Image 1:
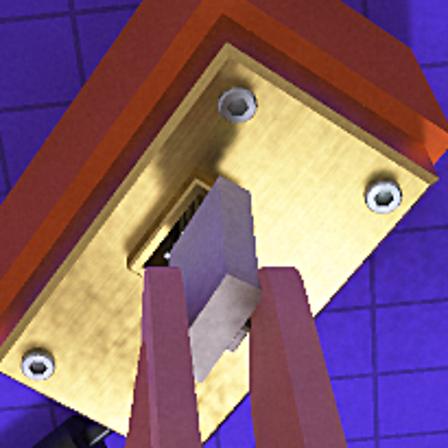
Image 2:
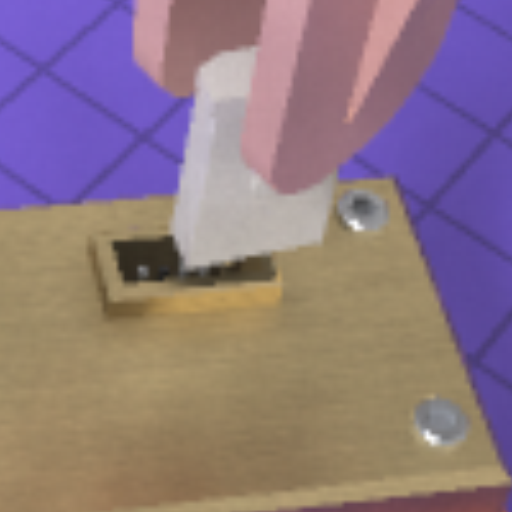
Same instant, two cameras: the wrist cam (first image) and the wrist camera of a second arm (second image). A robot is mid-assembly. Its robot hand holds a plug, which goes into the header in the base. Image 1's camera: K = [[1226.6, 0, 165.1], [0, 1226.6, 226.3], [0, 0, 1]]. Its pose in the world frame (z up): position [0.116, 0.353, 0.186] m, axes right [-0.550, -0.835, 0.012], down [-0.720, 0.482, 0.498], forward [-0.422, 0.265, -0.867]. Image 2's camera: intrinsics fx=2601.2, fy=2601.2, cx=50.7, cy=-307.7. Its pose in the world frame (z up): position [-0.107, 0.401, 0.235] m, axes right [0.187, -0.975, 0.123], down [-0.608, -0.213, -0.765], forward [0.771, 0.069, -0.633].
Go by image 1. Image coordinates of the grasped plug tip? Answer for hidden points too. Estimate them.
(209, 221)
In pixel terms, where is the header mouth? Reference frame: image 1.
(184, 239)
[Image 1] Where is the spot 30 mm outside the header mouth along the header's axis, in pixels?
(191, 378)
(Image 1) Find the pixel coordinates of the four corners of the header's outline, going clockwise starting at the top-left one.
(198, 193), (229, 211), (171, 284), (141, 267)
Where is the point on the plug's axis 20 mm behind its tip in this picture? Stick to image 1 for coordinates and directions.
(213, 312)
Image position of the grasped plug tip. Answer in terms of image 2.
(245, 238)
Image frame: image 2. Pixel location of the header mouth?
(187, 256)
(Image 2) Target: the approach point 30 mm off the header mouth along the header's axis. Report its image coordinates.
(243, 30)
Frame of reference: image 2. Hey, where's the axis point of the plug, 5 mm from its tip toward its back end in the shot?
(253, 202)
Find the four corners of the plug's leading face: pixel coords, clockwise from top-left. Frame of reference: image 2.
(170, 231), (303, 205), (321, 244), (186, 271)
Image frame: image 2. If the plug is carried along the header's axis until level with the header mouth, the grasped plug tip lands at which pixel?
(241, 253)
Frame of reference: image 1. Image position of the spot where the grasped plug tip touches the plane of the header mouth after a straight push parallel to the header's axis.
(208, 212)
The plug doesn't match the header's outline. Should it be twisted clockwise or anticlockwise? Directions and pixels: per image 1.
clockwise
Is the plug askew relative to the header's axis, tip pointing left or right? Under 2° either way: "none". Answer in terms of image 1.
none
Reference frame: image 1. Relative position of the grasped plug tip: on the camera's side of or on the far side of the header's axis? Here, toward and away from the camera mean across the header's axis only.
Camera's side
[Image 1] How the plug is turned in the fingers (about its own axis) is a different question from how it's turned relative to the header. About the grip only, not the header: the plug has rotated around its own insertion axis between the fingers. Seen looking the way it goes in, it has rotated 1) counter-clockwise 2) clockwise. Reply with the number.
2
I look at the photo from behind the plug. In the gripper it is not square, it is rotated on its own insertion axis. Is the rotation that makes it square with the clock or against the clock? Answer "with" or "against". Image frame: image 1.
against
